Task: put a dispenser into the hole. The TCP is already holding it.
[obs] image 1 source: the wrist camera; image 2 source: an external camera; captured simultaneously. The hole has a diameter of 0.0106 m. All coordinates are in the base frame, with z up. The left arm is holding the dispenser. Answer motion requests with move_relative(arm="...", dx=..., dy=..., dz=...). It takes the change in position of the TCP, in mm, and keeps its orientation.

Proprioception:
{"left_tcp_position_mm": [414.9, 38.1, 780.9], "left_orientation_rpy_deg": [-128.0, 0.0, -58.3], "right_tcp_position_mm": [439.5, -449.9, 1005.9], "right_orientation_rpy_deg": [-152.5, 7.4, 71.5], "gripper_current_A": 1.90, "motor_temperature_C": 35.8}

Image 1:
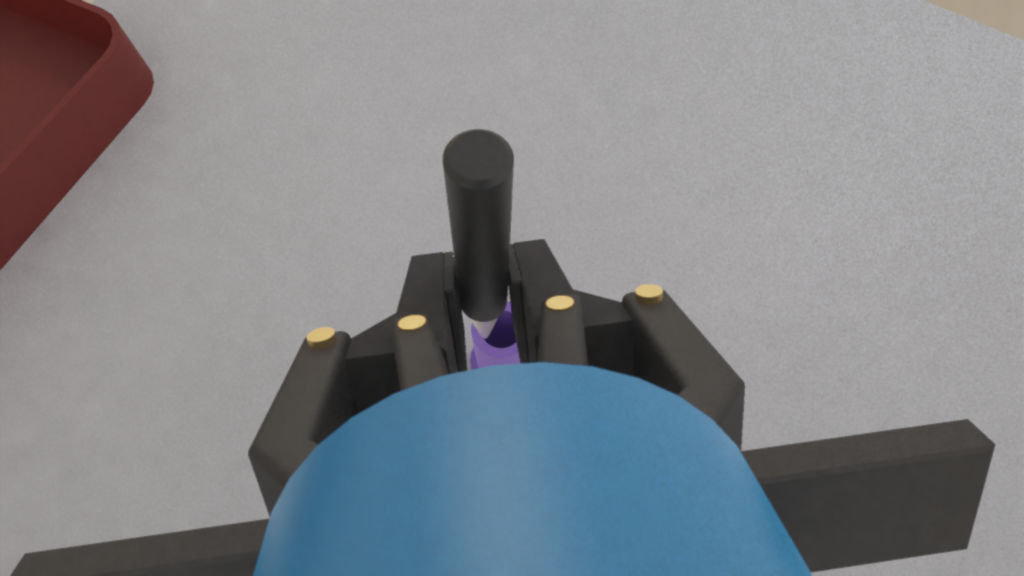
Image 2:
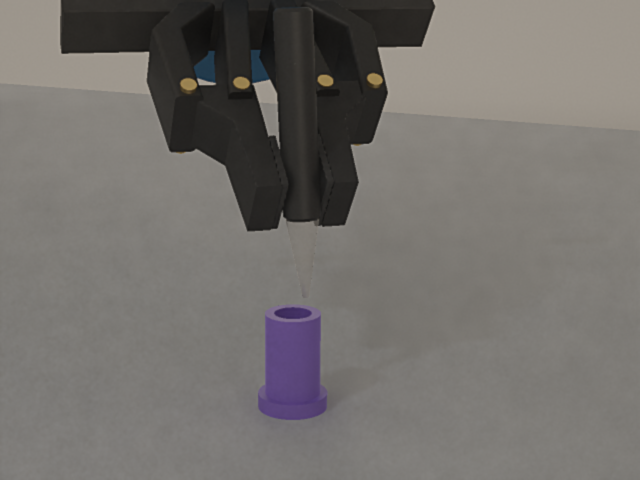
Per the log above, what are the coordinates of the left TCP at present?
[414.9, 38.1, 780.9]
